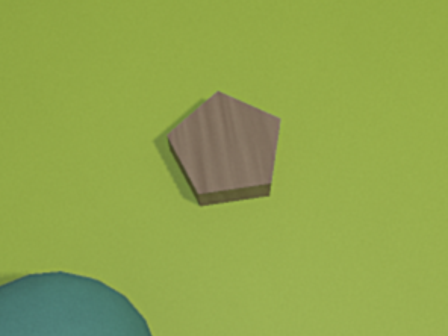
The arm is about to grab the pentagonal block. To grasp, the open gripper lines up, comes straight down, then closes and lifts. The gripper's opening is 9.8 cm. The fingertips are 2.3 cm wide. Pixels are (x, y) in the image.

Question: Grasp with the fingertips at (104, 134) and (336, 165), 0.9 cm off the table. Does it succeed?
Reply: Yes.
